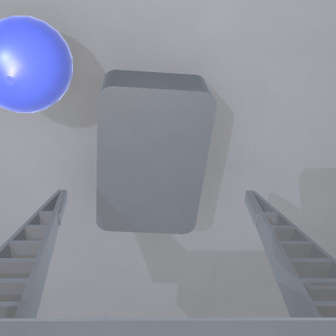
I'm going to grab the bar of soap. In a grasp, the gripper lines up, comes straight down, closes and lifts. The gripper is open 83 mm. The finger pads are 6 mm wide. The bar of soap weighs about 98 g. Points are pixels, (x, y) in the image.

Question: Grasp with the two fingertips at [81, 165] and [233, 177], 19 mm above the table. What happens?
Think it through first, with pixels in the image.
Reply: Way in: clear.
The fingers overlap it by 7 mm from their tips.
Width at the pads: 55 mm
Once gripped, the pads press on it head-on.
Weight: about 98 g
Center of mass: [150, 155], 6 mm horizontally from the middle of where it's gripped
The pads can hold that.
Answer: It's held firmly, and lifts cleanly.
